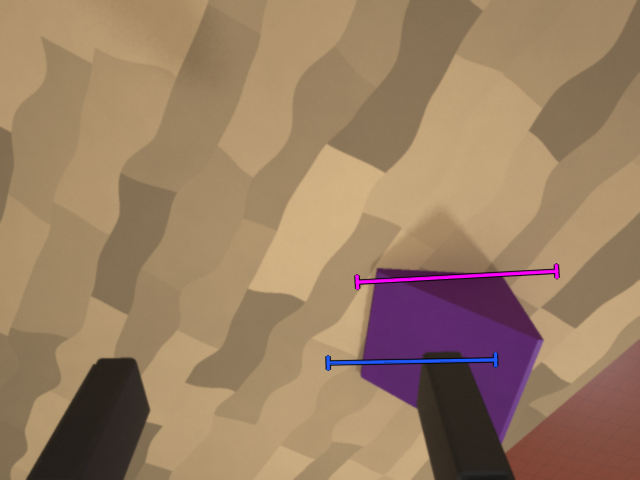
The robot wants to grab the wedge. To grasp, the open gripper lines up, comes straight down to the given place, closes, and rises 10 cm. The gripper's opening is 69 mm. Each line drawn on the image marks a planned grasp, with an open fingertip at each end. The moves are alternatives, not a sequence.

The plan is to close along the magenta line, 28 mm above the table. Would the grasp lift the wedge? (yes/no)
no

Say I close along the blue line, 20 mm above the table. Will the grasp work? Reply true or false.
false
